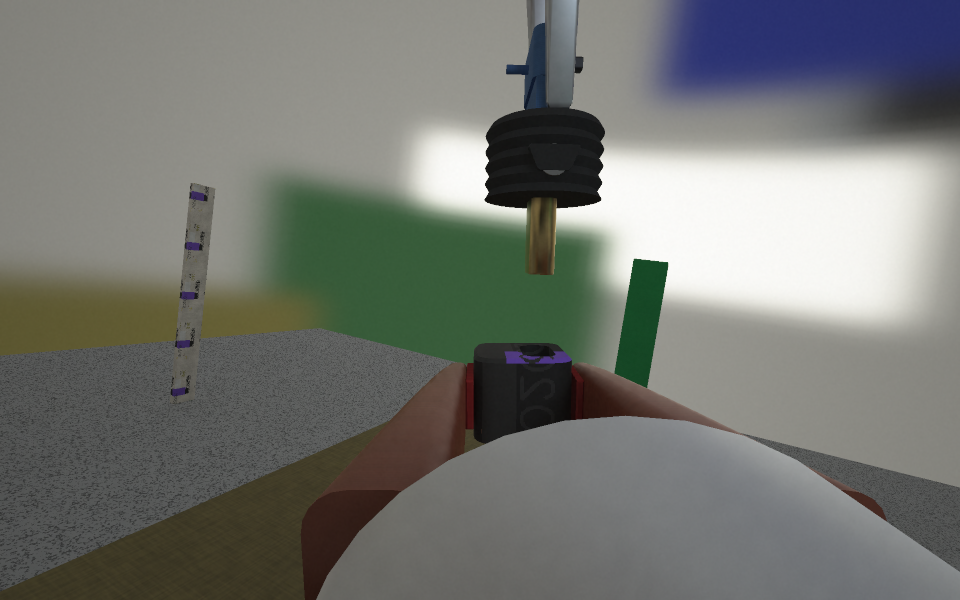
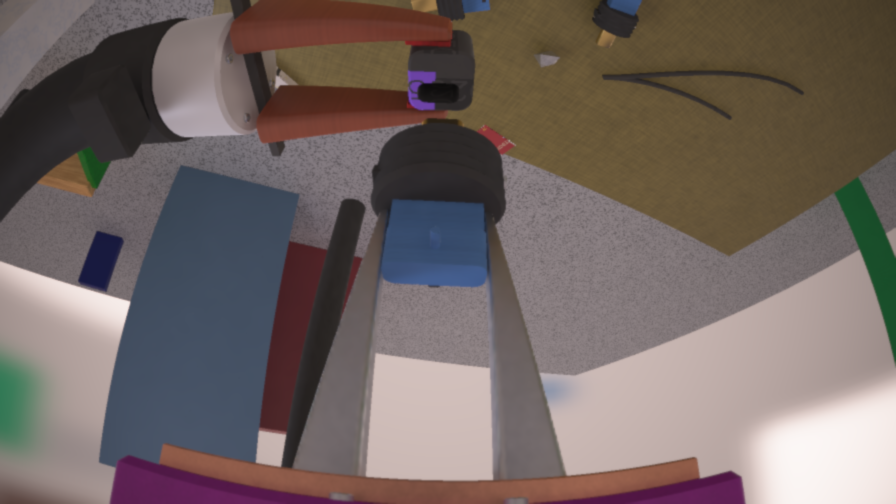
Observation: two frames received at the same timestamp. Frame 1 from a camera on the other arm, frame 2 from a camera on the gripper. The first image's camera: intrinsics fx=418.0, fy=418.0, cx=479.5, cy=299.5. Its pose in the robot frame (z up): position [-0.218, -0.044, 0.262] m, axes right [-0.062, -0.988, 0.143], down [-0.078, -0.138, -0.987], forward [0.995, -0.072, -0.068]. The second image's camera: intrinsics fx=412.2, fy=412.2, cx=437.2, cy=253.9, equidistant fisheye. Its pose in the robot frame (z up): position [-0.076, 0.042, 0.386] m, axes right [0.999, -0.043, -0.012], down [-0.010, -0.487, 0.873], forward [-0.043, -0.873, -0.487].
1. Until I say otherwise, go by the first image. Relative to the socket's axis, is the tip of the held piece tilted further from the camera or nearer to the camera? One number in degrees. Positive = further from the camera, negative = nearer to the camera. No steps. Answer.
1
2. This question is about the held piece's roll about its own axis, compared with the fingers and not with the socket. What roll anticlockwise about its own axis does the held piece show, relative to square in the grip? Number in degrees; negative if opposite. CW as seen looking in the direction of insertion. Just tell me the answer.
0
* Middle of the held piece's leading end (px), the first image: (538, 273)
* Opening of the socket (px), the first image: (536, 350)
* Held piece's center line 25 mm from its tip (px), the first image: (541, 196)
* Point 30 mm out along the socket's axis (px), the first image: (537, 259)
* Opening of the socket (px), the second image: (438, 93)
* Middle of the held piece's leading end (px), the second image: (442, 126)
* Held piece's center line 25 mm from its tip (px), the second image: (440, 167)
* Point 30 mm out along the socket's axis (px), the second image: (437, 131)
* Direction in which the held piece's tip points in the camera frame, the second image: [0.04, -0.81, 0.59]
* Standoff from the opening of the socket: 25 mm
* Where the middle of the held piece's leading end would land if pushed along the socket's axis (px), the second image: (443, 94)
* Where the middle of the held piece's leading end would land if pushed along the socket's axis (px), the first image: (537, 349)
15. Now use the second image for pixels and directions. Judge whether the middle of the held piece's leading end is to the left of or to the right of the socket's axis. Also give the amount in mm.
2 mm right
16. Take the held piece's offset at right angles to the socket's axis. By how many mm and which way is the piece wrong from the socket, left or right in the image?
2 mm right
